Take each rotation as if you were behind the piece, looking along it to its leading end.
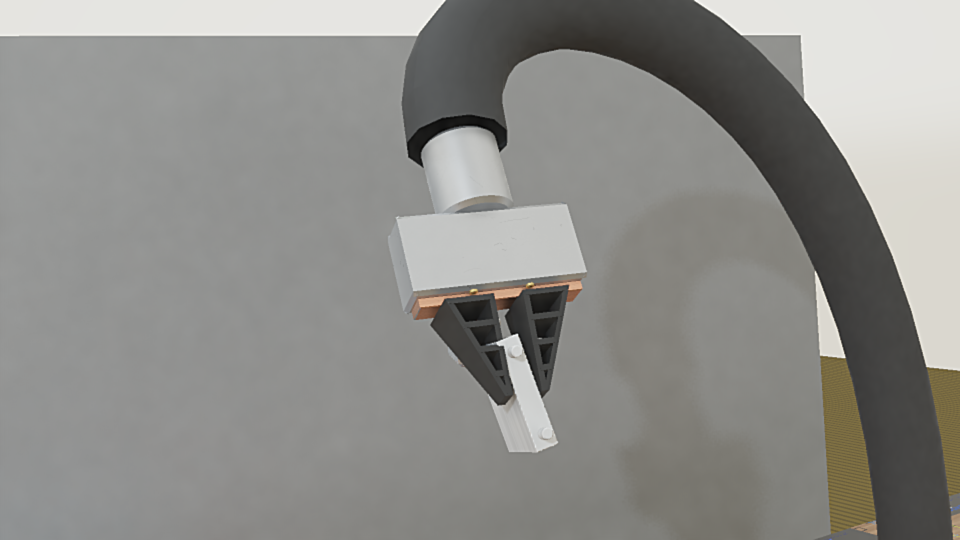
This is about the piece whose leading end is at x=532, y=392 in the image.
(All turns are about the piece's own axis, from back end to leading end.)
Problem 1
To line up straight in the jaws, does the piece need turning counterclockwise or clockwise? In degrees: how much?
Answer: counterclockwise, 13°
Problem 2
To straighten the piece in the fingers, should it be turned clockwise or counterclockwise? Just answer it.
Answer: counterclockwise
